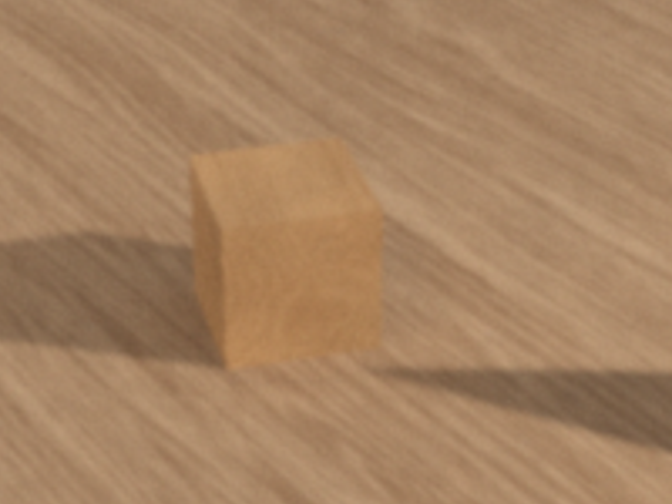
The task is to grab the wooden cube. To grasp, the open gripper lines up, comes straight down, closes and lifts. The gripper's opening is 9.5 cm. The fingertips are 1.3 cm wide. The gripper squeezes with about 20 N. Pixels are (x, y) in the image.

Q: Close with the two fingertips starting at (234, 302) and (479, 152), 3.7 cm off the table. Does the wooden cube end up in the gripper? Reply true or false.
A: false
